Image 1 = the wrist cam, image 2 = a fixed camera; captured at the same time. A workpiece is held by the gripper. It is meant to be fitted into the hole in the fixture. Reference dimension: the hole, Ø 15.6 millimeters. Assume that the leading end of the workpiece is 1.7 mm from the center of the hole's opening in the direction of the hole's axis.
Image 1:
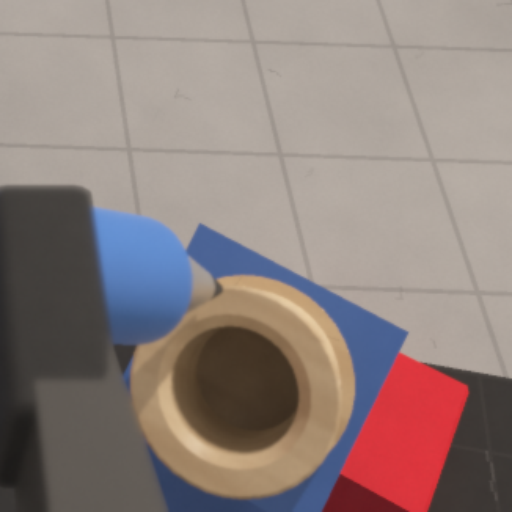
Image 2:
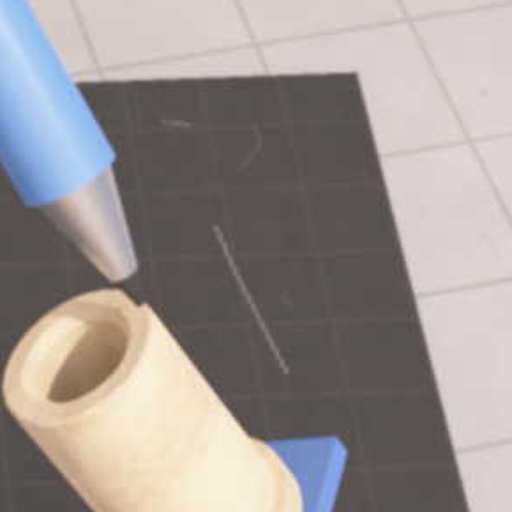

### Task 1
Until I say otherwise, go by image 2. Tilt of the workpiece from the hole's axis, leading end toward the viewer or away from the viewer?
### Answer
Toward
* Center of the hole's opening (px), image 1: (233, 390)
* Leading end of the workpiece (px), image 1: (217, 288)
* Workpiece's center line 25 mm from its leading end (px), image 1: (119, 277)
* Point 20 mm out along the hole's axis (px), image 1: (221, 400)
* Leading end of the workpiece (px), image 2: (141, 304)
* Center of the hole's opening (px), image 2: (75, 355)
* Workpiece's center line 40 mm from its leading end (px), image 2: (6, 69)
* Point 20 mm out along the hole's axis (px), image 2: (5, 267)
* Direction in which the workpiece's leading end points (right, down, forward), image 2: [0.50, 0.84, 0.21]
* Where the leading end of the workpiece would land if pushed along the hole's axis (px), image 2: (147, 311)
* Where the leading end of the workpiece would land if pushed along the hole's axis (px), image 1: (218, 288)
